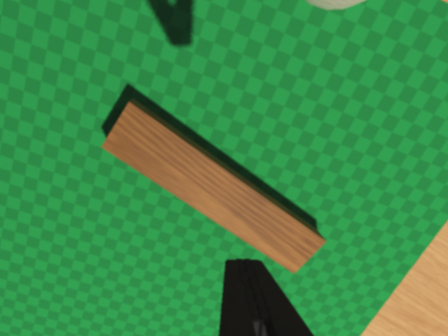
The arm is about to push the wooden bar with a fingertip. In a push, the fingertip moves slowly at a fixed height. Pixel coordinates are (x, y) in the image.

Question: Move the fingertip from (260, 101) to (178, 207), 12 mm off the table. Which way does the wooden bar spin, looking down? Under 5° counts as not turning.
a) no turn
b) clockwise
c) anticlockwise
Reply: c
